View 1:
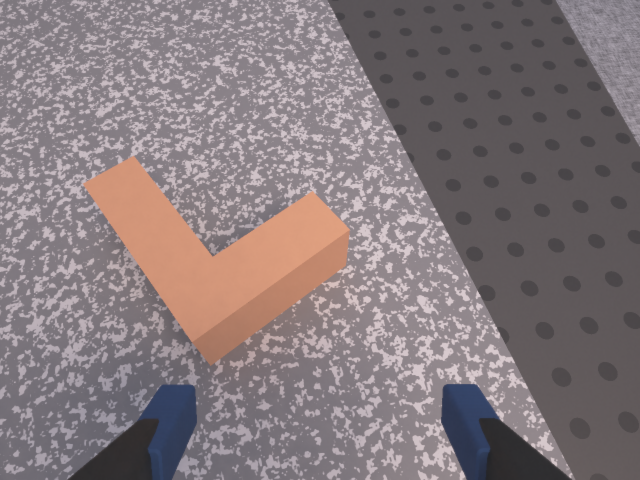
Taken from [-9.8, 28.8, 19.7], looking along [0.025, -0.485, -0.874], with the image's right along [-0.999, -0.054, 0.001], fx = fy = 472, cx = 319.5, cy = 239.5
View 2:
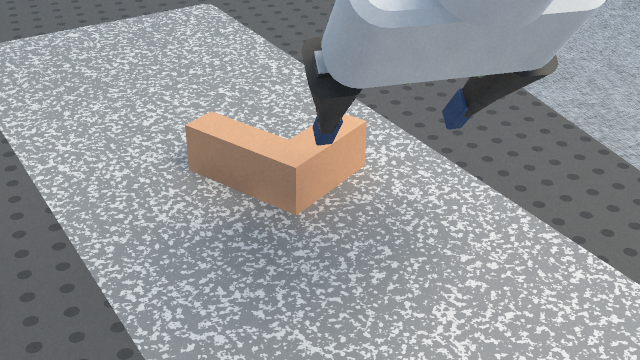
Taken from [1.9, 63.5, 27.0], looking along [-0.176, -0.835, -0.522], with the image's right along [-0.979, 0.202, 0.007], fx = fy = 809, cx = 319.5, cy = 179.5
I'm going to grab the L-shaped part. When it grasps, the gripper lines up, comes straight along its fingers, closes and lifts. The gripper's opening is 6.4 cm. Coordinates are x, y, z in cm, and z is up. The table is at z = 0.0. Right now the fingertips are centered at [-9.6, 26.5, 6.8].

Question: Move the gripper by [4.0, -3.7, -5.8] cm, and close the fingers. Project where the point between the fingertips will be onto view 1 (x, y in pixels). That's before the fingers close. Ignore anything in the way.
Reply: [227, 330]

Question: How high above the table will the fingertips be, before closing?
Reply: 1.0 cm

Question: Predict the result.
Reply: It slips out as the fingers close.
